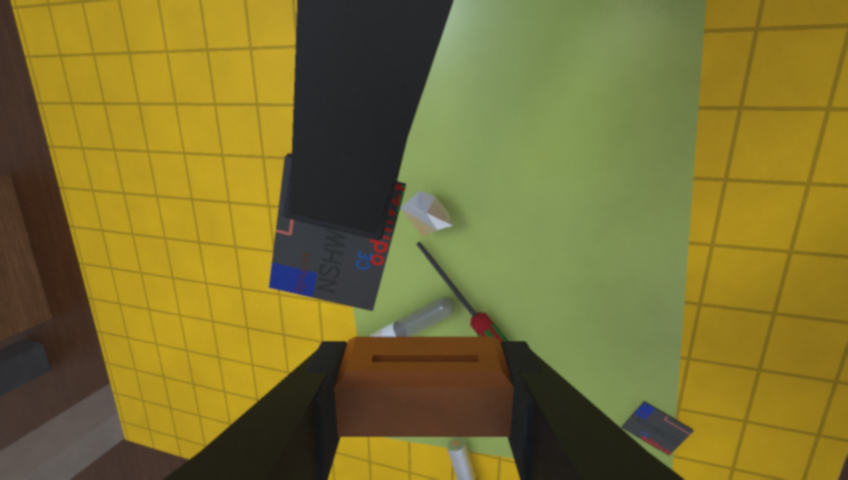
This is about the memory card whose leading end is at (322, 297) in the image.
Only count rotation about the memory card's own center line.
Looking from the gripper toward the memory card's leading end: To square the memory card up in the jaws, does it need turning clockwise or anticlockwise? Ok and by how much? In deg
1° clockwise
